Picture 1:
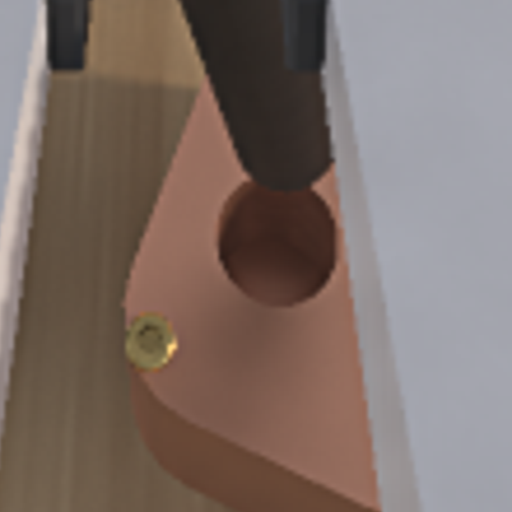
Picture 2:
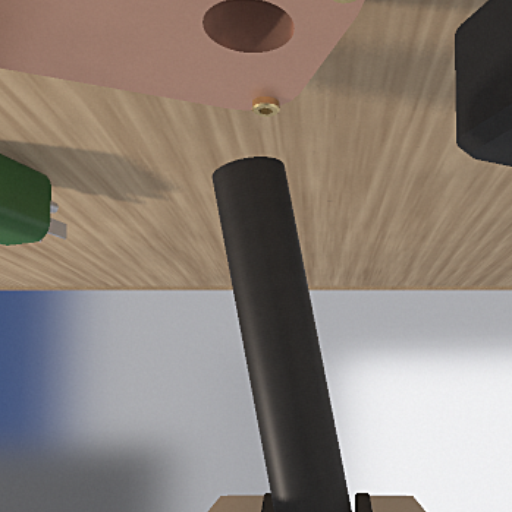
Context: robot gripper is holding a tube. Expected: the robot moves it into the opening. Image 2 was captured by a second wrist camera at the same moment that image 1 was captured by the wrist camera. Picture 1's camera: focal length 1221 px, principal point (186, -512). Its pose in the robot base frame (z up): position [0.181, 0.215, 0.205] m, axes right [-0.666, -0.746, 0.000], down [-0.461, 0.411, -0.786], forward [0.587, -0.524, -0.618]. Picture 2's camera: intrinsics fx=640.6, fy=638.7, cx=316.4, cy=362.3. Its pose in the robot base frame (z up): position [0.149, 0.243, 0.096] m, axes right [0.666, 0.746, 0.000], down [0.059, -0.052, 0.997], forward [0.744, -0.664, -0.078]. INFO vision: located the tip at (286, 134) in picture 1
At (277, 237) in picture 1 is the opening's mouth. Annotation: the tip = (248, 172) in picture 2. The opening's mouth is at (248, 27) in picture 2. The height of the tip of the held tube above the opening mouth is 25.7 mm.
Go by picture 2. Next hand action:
Tilt the tube's back end 11 degrees to the left, pivoting on its tip. Move the tube 2 mm toward the viewer. Then slide it straight in.
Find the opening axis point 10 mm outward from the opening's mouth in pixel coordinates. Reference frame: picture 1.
(280, 205)
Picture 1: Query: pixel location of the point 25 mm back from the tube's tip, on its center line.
(253, 28)
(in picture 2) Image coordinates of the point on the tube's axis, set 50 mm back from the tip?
(302, 453)
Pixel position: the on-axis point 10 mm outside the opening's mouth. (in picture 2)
(248, 81)
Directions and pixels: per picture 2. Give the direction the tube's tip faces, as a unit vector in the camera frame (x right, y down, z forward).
[-0.19, -0.98, 0.07]
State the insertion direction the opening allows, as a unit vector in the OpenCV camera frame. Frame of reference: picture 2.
[0.00, -1.00, 0.08]
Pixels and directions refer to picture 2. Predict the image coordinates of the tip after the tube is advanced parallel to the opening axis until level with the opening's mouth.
(249, 33)
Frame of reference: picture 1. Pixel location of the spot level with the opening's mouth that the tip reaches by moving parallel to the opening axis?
(276, 223)
